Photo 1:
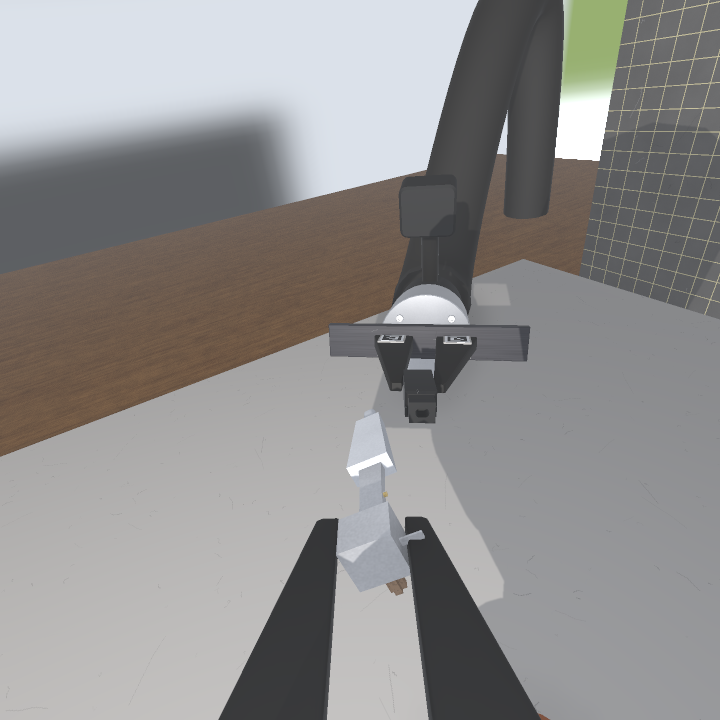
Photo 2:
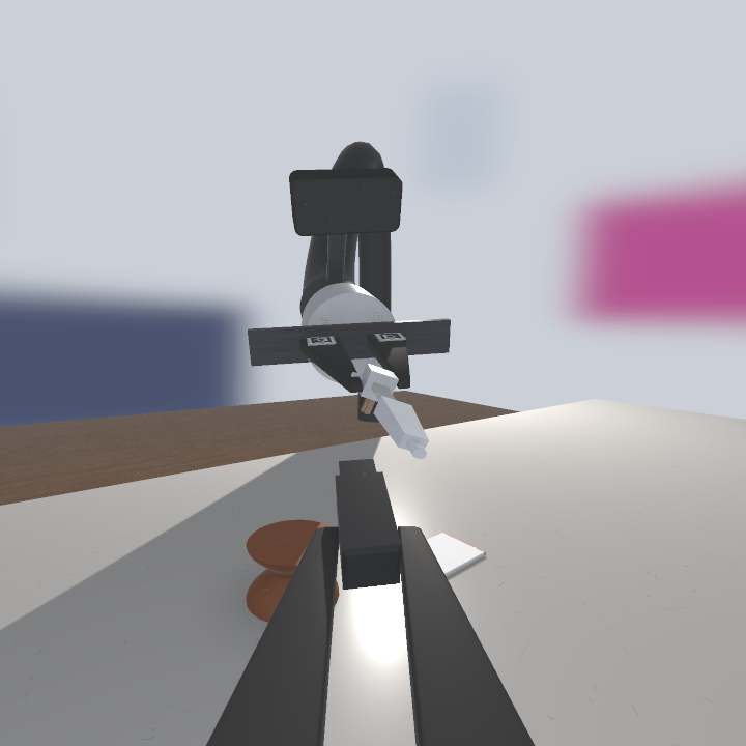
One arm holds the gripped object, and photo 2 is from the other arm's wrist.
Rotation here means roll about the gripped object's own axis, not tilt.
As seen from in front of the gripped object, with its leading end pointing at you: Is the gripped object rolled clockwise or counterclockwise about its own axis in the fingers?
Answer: Clockwise
